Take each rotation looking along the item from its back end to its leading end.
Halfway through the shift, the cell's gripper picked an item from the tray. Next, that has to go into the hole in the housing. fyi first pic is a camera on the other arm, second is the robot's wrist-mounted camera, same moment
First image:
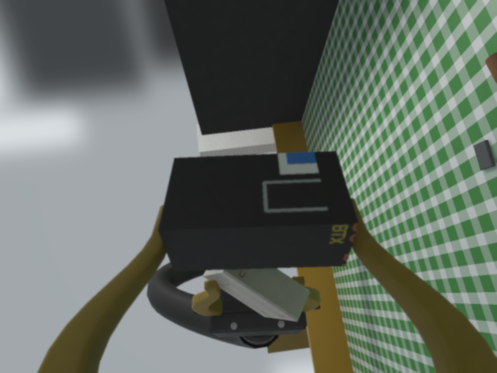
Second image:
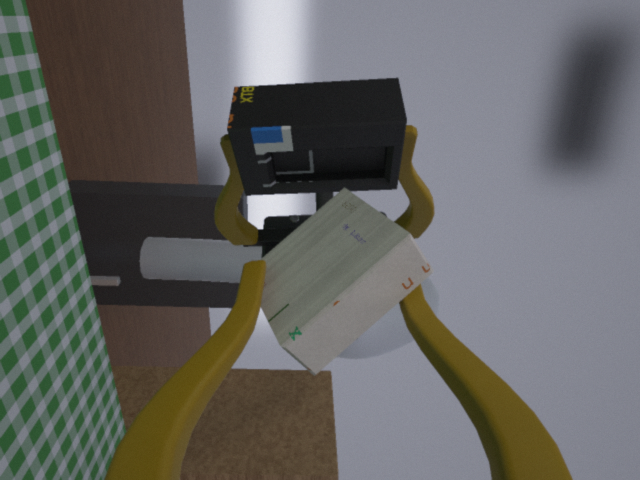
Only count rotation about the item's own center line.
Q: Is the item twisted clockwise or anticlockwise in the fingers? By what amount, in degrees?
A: anticlockwise, 33 degrees
